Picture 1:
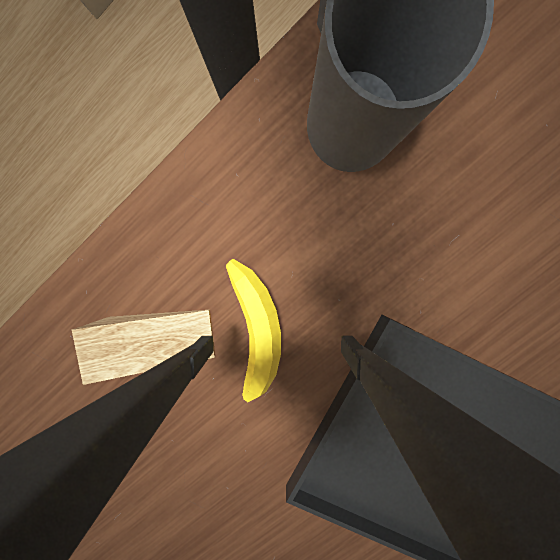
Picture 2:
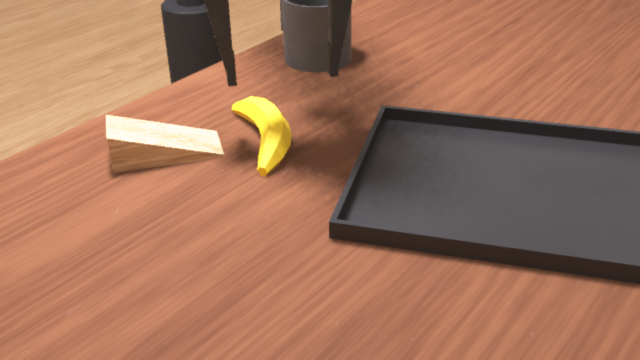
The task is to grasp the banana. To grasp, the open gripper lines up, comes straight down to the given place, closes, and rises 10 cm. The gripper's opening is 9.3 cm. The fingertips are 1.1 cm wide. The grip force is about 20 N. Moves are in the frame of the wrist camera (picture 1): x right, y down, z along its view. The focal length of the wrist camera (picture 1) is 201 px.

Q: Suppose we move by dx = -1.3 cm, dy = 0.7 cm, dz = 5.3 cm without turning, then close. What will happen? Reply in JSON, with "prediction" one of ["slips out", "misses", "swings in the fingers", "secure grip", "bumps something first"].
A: {"prediction": "secure grip"}

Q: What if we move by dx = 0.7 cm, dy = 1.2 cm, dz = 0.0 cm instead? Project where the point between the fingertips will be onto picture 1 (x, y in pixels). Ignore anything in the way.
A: (285, 360)

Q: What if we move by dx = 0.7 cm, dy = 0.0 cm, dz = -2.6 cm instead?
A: (288, 358)

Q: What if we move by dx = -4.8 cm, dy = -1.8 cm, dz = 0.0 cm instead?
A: (210, 319)

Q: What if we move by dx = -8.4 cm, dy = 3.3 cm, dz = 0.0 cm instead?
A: (161, 389)

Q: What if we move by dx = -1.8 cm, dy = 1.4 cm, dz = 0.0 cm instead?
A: (251, 362)

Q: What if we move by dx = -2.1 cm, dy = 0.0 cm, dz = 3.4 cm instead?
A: (253, 332)

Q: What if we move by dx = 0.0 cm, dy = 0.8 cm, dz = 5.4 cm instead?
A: (277, 335)
